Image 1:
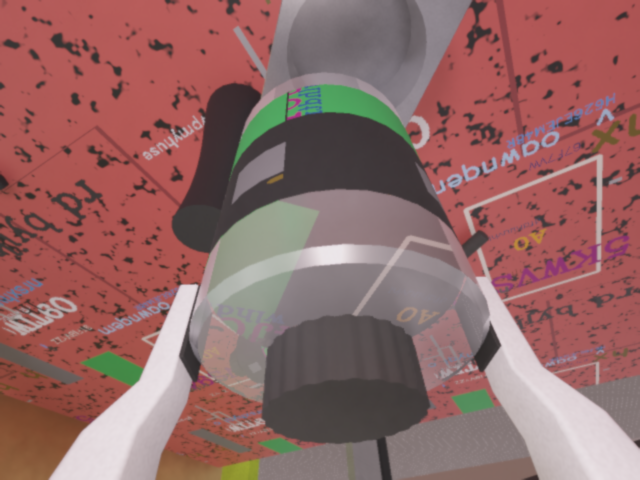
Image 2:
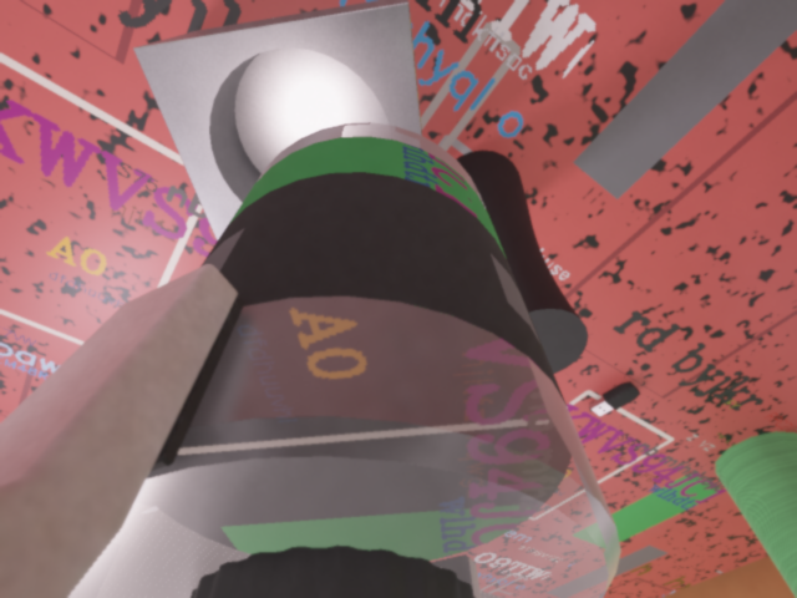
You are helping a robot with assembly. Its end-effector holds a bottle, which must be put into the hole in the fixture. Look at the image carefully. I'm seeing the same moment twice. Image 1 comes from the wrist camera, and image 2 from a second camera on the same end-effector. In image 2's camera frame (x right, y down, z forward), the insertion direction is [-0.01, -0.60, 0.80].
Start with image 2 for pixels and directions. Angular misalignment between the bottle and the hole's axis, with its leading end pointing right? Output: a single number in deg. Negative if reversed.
0

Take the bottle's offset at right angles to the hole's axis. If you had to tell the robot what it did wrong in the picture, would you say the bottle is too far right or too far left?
I'd say it's too far right.

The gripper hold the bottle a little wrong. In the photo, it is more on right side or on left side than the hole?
Right side
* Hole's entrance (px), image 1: (356, 58)
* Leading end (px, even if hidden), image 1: (323, 156)
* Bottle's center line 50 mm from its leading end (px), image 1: (331, 246)
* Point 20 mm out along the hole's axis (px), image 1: (361, 72)
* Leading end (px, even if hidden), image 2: (368, 242)
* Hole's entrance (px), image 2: (302, 151)
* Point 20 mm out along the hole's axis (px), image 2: (292, 171)
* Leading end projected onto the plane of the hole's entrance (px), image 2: (374, 170)
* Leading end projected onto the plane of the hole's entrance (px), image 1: (318, 101)

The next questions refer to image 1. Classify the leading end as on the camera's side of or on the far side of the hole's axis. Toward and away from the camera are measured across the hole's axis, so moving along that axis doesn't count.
Far side

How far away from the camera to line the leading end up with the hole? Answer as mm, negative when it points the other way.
-14.9

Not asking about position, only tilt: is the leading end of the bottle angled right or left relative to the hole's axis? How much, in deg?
0 degrees
